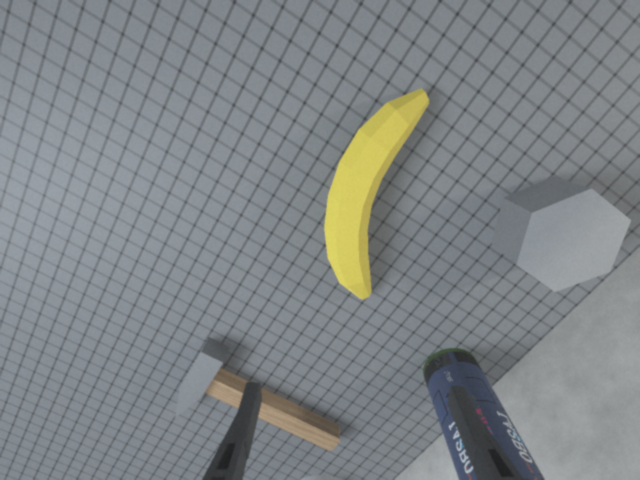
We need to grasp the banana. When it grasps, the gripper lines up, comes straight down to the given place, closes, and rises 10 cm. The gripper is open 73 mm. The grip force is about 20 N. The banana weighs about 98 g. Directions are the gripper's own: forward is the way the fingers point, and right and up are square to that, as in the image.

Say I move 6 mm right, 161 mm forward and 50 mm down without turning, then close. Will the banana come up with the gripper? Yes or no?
No

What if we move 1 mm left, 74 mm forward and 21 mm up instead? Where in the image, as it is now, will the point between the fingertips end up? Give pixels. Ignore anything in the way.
(345, 264)

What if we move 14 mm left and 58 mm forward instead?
(322, 311)

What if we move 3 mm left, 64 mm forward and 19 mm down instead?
(340, 333)

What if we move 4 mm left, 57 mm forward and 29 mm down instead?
(340, 355)

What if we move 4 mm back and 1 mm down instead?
(356, 403)

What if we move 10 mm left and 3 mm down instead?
(327, 399)

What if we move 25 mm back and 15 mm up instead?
(360, 417)

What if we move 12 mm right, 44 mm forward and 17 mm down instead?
(371, 354)
